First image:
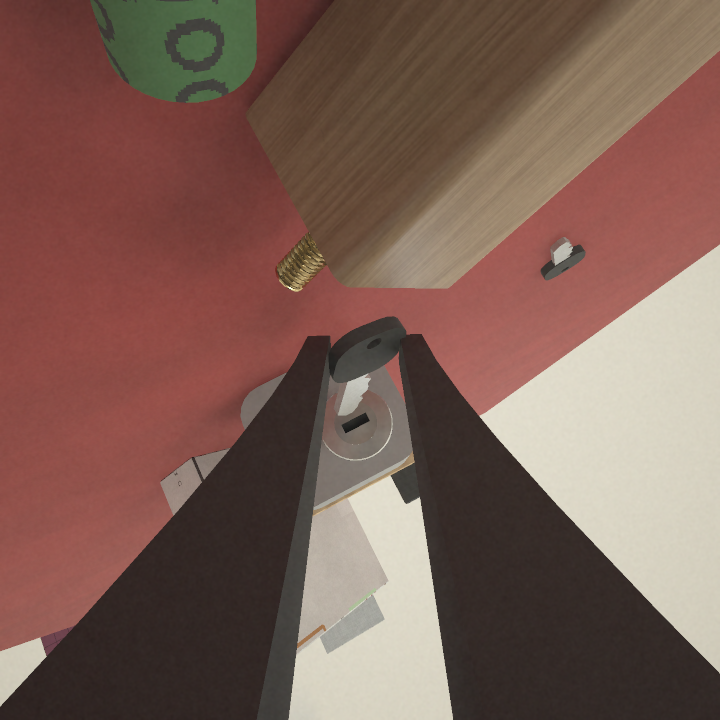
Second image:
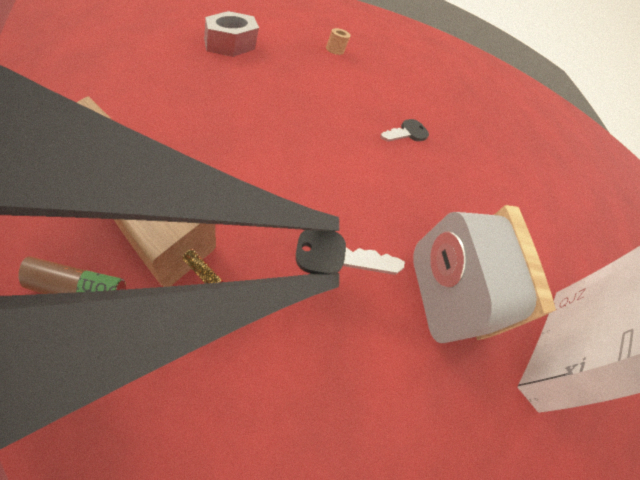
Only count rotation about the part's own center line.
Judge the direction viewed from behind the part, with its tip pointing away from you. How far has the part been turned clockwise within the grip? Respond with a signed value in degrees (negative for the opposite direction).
-29

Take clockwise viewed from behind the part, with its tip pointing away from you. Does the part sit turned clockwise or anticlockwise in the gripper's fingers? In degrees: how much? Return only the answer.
29 deg anticlockwise

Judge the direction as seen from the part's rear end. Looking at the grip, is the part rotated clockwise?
No
